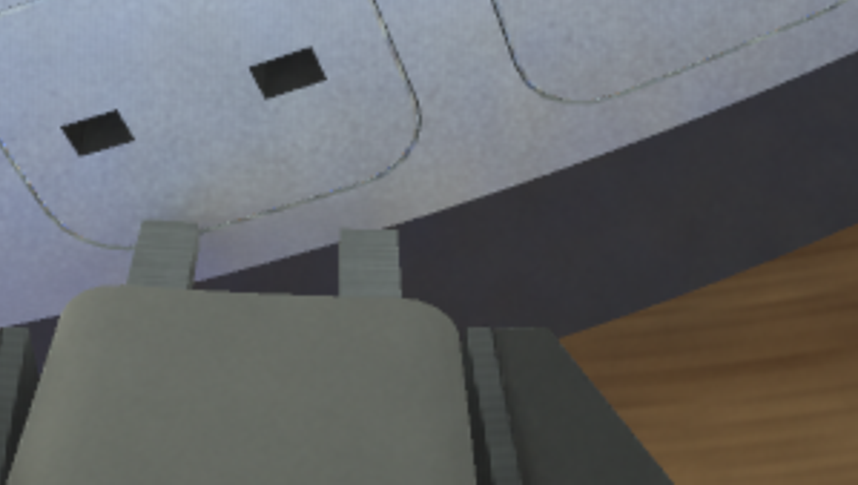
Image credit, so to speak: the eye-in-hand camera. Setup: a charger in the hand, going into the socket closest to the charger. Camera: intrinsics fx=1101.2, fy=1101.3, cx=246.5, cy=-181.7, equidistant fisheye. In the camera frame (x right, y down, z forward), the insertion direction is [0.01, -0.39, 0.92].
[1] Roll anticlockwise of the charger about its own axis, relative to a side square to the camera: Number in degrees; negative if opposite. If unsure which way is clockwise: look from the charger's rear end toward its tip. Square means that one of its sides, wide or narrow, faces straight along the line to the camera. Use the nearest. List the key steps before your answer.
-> Across its tip, its midline runs from (144, 230) to (395, 240)
Square to the camera, that would run from (143, 224) to (394, 246)
So it's rolled about 3° anticlockwise
Final answer: 3
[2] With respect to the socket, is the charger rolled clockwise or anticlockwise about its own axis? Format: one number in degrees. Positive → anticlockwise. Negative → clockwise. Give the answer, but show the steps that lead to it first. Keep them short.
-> Across its tip, its midline runs from (144, 230) to (395, 240)
Matched to the socket, that would run from (155, 266) to (389, 202)
So it's rolled about 23° clockwise
Final answer: -23
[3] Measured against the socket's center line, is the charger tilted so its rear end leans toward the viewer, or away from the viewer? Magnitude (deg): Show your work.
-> If it were straight, the charger would be seen about 45° from end-on
It's seen about 38° from end-on
Its rear end leans 45 - 38 = 7° toward the viewer, so its tip points away from the viewer
Final answer: toward, 7°
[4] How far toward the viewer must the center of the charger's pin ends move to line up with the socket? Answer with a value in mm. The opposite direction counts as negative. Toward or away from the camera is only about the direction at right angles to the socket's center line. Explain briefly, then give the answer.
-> Tip at (269, 237), socket at (190, 105)
Gap along the axis ≈ 2.5 mm
Pushed straight in, it lands at (269, 221)
Its miss has a component of 113.9 px away from the viewer
Scale that way ≈ 6.79 px/mm
Offset = 113.9 / 6.79 = 16.8 mm
Final answer: 16.8
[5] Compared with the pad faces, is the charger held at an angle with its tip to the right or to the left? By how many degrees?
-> right, 4°
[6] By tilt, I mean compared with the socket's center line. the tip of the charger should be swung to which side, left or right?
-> left
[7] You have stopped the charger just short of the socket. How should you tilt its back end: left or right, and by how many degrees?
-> Right, 4°
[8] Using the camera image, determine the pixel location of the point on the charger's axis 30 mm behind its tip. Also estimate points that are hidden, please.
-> (250, 434)
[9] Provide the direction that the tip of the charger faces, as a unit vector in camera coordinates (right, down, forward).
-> [0.07, -0.29, 0.96]
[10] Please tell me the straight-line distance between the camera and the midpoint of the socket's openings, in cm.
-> 11.7 cm
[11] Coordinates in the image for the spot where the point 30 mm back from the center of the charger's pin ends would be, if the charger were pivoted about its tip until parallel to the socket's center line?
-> (270, 455)
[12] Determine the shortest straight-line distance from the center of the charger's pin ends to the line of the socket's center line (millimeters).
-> 19.0 mm
